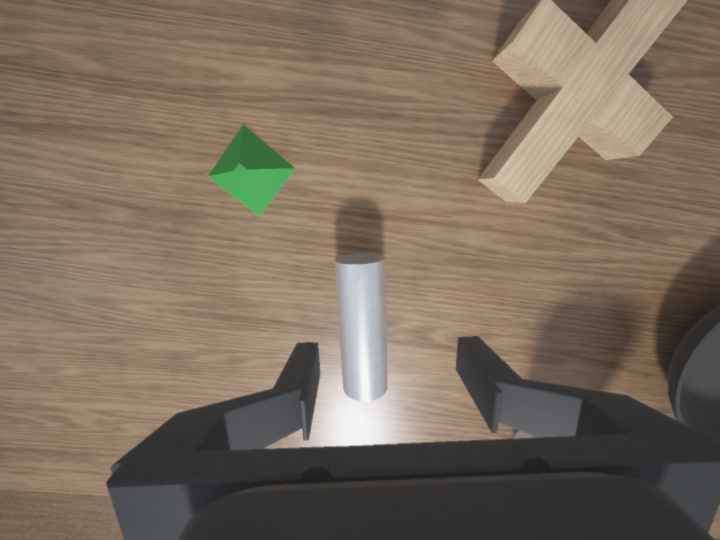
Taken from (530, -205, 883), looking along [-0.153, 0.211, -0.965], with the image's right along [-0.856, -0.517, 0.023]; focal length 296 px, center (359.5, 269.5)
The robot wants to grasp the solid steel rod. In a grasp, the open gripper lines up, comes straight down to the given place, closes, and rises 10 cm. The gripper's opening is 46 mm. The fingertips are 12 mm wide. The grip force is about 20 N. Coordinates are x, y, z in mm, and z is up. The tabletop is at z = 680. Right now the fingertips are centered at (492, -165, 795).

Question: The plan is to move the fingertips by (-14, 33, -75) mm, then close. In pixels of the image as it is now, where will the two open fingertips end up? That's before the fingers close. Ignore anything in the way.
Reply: (326, 343) and (401, 340)

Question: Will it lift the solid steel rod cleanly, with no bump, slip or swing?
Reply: No
